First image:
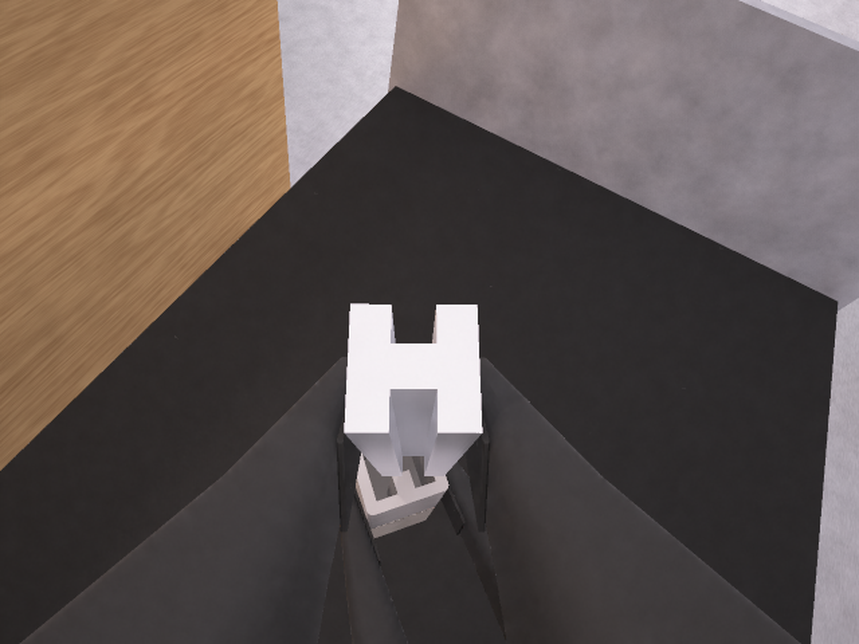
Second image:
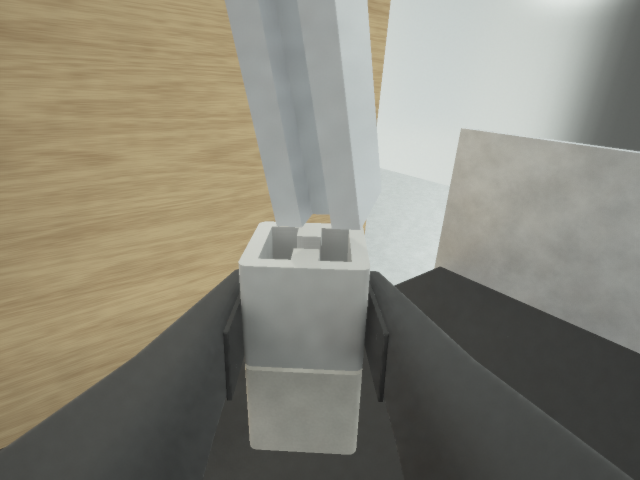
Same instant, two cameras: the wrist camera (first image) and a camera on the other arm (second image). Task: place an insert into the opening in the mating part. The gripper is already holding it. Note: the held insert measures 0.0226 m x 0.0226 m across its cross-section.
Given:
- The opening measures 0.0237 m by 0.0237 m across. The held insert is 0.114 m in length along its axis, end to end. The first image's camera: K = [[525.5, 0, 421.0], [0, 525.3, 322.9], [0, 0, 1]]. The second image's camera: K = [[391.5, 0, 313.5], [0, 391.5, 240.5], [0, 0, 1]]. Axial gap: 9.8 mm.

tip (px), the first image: [413, 444]
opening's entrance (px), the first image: [396, 461]
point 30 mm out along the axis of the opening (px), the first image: [404, 436]
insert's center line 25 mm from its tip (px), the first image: [413, 435]
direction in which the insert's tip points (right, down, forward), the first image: [-0.02, 0.34, 0.94]
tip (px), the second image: [331, 207]
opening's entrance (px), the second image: [307, 242]
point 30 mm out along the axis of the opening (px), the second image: [308, 131]
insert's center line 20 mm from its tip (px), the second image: [320, 135]
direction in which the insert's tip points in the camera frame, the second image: [0.15, 0.86, 0.49]
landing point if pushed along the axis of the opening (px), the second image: [330, 240]
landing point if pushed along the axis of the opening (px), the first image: [410, 452]

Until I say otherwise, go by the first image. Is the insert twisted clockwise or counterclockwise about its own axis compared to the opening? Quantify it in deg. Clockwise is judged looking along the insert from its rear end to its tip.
18.9 degrees clockwise

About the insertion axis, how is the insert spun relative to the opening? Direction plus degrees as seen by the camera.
CW 18.9°

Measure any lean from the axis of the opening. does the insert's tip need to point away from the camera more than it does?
no

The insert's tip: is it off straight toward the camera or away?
Away, by 12.2°.

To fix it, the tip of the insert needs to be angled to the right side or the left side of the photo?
It needs to be angled to the left side.

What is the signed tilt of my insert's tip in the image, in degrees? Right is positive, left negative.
2.6°

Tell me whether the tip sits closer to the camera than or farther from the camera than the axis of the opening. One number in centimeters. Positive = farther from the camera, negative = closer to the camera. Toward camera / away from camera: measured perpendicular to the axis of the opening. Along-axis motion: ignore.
0.50

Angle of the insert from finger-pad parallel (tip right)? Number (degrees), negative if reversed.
0.0

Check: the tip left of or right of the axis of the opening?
right

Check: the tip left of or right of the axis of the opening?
right
